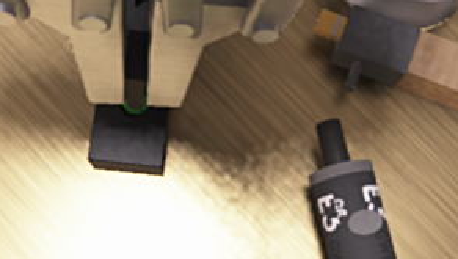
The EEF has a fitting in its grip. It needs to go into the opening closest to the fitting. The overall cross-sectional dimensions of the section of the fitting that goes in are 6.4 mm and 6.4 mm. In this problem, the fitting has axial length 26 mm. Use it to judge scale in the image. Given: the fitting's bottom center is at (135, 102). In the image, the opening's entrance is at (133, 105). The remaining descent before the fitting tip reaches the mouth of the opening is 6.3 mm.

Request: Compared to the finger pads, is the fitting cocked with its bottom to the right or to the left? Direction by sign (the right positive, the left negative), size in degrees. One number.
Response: 0

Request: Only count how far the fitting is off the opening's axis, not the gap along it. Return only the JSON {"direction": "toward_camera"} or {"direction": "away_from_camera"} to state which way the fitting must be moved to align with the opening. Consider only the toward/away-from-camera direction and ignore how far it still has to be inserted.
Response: {"direction": "away_from_camera"}
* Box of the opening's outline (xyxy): [120, 92, 147, 118]
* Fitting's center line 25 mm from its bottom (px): (136, 57)
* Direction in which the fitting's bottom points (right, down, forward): [-0.14, 0.20, 0.97]
